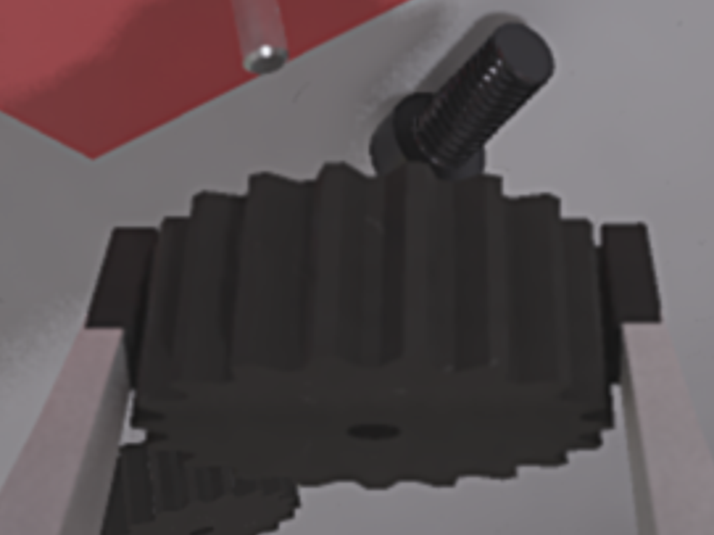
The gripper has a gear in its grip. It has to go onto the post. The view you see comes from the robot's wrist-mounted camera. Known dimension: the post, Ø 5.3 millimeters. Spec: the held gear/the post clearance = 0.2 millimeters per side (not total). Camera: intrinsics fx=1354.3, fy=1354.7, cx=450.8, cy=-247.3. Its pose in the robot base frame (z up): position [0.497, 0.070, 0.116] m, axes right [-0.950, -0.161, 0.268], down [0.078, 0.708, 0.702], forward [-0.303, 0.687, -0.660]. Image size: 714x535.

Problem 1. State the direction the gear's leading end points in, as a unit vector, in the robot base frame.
[-0.25, -0.09, -0.96]
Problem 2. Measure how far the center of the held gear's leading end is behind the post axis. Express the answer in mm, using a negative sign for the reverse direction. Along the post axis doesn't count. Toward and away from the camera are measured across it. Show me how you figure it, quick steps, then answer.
Leading end at (378, 255), post at (267, 64)
Gap along the axis ≈ 23.2 mm
Pushed straight on, it lands at (333, 70)
Its miss has a component of 22.2 px away from the viewer
Scale that way ≈ 4.45 px/mm
Offset = 22.2 / 4.45 = 5.0 mm
Answer: 5.0
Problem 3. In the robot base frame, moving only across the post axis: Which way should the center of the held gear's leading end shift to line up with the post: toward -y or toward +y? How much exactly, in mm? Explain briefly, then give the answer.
Move to the right ≈ -7.3 mm, along [-0.98, -0.20, 0.00]
Move away from the viewer ≈ -5.0 mm, along [-0.20, 0.98, 0.00]
y: -7.3 × -0.2 + -5.0 × 0.98 = -3.4 mm
Answer: -y, 3.4 mm
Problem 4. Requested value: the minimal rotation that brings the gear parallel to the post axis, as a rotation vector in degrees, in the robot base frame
[5, -15, 0]
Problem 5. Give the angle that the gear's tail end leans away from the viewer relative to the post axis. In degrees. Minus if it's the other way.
2
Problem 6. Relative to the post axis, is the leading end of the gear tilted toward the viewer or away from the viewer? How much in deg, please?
toward, 2°
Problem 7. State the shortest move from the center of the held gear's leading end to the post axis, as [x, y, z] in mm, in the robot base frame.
[8.1, -3.4, 0.0]
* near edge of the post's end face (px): (265, 55)
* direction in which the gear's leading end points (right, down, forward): [-0.01, -0.76, 0.65]
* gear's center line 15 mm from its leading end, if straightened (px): (413, 396)
